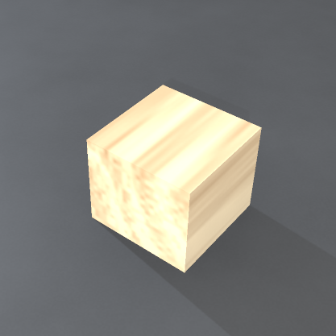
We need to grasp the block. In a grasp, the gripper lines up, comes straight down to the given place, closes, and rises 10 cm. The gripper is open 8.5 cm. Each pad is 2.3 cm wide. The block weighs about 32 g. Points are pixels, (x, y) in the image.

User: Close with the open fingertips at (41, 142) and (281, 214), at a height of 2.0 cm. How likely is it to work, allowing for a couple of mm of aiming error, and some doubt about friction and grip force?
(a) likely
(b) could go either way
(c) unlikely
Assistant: a
